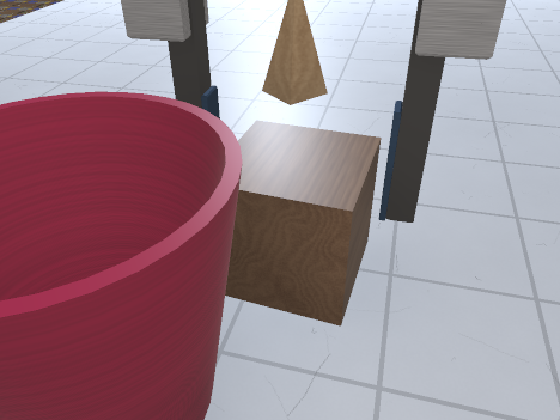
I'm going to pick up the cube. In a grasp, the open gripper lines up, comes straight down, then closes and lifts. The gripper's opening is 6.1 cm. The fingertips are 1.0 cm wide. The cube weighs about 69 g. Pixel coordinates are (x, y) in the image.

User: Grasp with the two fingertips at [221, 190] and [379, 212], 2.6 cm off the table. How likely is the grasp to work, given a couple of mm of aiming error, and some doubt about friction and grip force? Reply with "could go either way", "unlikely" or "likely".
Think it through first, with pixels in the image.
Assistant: Way in: clear.
The fingers overlap it by 2.2 cm from their tips.
Width at the pads: 4.9 cm
Once gripped, the pads press on it about 5° from head-on.
Weight: about 69 g
Center of mass: [295, 216], 0.7 cm horizontally from the middle of where it's gripped
The pads can hold that.
Answer: likely
